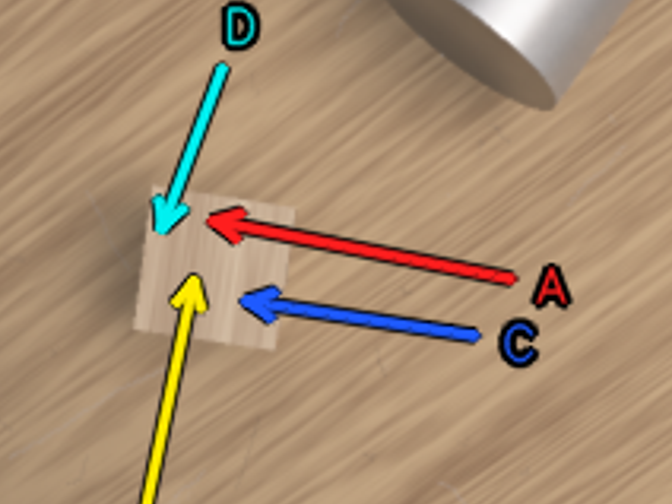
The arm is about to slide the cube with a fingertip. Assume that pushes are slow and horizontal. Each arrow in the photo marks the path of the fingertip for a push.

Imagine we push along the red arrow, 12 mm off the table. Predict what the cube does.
It slides, and turns counterclockwise by about 25° (seen from above).
